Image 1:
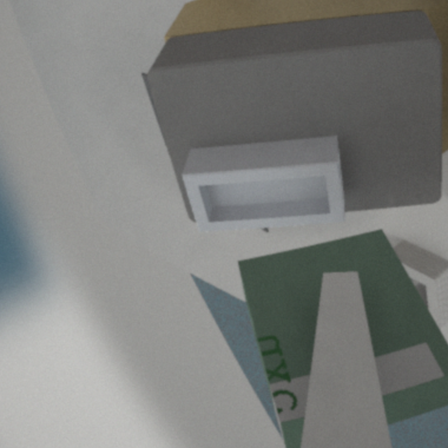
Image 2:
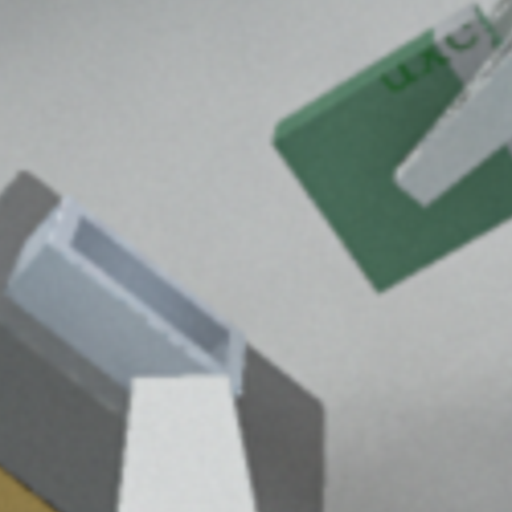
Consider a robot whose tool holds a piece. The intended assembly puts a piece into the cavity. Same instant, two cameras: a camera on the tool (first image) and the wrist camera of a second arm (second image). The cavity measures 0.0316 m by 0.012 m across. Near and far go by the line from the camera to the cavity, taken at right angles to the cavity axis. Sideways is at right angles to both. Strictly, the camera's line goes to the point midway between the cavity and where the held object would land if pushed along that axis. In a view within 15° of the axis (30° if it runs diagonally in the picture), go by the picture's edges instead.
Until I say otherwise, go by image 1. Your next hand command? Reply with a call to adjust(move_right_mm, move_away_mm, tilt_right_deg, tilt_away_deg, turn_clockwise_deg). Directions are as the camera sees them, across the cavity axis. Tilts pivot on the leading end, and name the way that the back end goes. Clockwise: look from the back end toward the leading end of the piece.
adjust(-11.7, 7.1, -16, 3, -4)
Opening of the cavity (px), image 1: [264, 200]
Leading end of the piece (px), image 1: [312, 262]
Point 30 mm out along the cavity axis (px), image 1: [253, 289]
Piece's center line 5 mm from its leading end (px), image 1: [319, 279]
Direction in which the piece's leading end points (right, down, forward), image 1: [-0.27, -0.46, 0.84]
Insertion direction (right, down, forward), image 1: [0.01, -0.51, 0.86]
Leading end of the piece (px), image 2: [325, 208]
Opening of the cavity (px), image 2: [152, 289]
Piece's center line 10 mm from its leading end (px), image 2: [378, 176]
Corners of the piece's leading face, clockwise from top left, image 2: [275, 123], [378, 270], [377, 295], [270, 143]
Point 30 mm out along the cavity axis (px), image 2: [270, 159]
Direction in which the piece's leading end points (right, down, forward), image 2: [-0.80, 0.54, 0.25]
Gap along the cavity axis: 27.8 mm
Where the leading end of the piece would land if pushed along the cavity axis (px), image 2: [216, 324]
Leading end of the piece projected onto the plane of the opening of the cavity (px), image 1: [313, 181]
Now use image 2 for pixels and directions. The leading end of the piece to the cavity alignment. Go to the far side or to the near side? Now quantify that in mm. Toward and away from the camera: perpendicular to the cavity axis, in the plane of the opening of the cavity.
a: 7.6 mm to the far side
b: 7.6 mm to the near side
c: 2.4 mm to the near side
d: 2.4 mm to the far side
b
